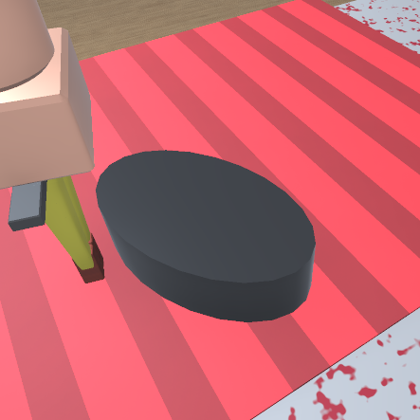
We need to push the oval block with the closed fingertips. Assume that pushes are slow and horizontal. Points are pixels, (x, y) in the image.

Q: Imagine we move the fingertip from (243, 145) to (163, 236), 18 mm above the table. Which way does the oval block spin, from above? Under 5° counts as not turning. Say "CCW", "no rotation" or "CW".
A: CCW
